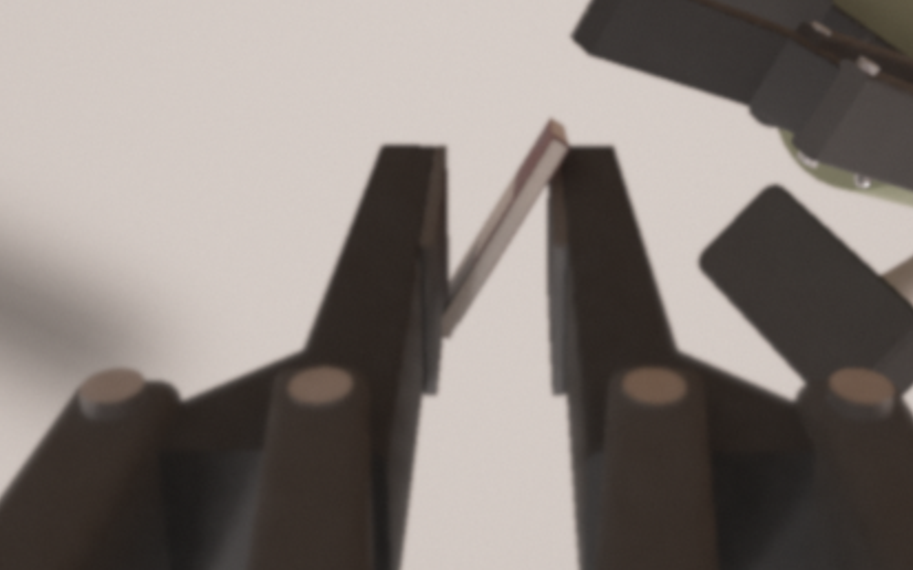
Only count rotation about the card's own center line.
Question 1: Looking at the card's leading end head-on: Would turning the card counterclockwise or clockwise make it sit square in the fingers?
Clockwise
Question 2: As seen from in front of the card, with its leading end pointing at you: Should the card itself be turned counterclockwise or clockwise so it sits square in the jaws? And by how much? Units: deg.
32° clockwise
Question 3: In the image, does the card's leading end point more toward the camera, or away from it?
Away
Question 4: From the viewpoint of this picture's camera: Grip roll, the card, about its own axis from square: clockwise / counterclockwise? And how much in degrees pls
32° clockwise
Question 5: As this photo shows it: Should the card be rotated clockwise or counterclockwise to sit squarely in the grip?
Counterclockwise
